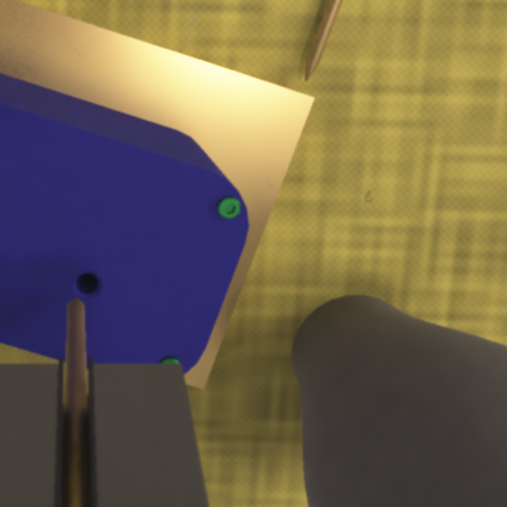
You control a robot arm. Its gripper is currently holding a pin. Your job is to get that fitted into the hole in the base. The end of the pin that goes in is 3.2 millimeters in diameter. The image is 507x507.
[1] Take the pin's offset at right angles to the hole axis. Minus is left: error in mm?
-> -2.3 mm
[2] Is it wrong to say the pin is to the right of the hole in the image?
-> Yes
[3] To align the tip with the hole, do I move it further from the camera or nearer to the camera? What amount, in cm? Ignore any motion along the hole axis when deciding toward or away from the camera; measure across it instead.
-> 0.12 cm nearer
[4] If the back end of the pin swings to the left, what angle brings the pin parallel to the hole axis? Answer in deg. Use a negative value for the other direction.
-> 0
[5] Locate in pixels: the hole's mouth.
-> (87, 285)
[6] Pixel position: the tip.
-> (75, 298)
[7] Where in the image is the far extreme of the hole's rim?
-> (87, 295)
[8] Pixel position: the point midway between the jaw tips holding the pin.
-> (75, 407)
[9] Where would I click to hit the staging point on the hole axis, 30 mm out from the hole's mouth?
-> (90, 352)
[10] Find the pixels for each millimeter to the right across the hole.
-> 5.2
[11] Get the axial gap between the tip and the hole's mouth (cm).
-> 0.38
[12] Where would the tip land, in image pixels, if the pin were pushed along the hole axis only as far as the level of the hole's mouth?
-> (75, 291)
